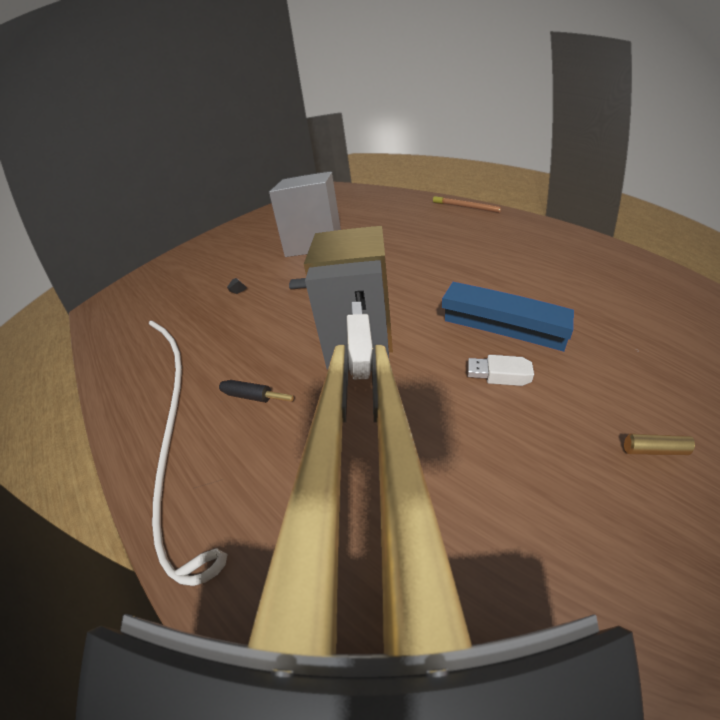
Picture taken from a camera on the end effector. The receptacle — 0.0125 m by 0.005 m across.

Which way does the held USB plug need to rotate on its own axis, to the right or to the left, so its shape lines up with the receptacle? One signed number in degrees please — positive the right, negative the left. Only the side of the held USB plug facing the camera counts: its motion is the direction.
-7

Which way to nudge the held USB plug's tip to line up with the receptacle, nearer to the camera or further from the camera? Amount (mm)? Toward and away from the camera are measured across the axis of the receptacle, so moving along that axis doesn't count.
further, 1.6 mm

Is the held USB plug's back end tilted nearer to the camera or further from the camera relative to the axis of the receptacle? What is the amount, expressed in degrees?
further, 4°

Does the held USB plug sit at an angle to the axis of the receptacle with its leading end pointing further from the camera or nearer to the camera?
nearer

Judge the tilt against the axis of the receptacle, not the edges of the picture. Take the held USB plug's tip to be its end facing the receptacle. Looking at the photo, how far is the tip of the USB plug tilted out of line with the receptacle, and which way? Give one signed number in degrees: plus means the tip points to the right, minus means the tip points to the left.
-5°

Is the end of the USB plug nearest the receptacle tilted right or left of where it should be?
left
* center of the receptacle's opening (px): (360, 300)
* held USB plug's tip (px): (356, 311)
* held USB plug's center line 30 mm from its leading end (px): (359, 353)
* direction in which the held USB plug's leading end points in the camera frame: [-0.06, -0.72, 0.69]
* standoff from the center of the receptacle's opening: 12.7 mm
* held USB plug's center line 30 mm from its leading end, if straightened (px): (354, 350)
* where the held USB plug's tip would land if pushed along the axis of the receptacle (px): (357, 297)
